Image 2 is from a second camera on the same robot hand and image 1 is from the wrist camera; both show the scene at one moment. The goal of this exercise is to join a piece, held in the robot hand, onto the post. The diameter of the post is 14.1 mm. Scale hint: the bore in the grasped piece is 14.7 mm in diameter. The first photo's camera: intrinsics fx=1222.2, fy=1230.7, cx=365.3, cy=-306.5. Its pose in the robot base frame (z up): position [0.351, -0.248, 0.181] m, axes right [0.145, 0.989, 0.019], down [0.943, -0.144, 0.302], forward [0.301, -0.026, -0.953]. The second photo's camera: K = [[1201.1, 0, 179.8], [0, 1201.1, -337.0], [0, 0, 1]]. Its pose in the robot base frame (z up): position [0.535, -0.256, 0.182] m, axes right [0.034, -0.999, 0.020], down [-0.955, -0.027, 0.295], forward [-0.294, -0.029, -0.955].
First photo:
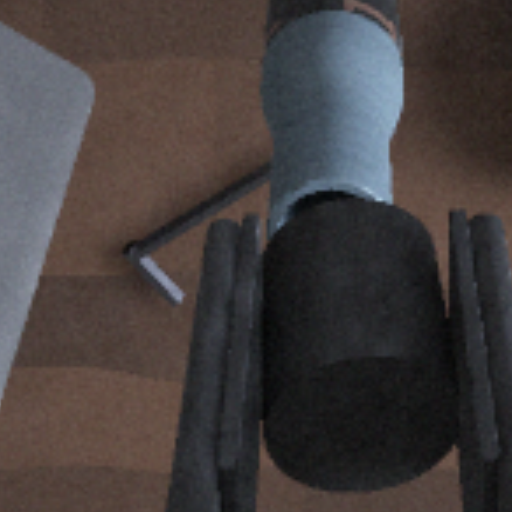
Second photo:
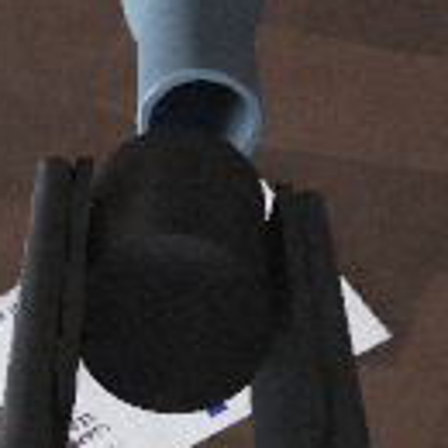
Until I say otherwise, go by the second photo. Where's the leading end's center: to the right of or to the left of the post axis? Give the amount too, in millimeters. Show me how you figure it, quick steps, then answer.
Leading end at (178, 204), post at (200, 124)
Gap along the axis ≈ 8.4 mm
Pushed straight on, it lands at (177, 149)
Its miss has a component of 24.3 px left
Scale that way ≈ 9.02 px/mm
Offset = 24.3 / 9.02 = 2.7 mm
Answer: left, 2.7 mm

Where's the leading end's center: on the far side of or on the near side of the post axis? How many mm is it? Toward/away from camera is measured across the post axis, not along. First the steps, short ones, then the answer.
The second photo: leading end at (178, 204), post at (200, 124)
The first photo: leading end at (348, 262), post at (330, 233)
Let g be the gap along the axis, d the offset away from the second photo's camera, and s the offset to the right in the second photo
s ≈ -2.7 mm
In the second photo it looks 7.7 mm out along the axis: 0.62 g + 0.79 d + 0.01 s = 7.7
In the first photo it looks 2.7 mm out along the axis: 0.66 g - 0.73 d + 0.17 s = 2.7
Solving: g = 8.4 mm, d = 3.2 mm
Answer: far side, 3.2 mm

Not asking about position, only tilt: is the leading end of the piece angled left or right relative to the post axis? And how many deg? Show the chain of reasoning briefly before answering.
Leading end at (178, 204)
10 mm back along its center line: (175, 268)
If it were straight, that would be at (180, 279)
The difference has a component of 5.4 px left
At about 10.37 px/mm, that's 5.4 / 10.37 = 0.5 mm
Its tail end leans asin(0.5 / 10) = 3° that way, so its leading end points right
Answer: right, 3°

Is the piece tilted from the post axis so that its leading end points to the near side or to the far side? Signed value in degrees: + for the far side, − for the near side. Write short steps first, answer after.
If it were straight, the piece would be seen about 41° from end-on
It's seen about 34° from end-on
Its tail end leans 41 - 34 = 7° to the near side, so its leading end points to the far side
Answer: 7
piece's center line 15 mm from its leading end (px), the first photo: (361, 398)
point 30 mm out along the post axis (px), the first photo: (327, 482)
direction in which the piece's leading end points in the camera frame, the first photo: [-0.10, -0.41, 0.91]
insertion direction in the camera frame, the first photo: [-0.02, -0.30, 0.95]
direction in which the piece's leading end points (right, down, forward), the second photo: [0.04, -0.17, 0.98]
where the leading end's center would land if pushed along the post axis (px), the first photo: (347, 205)
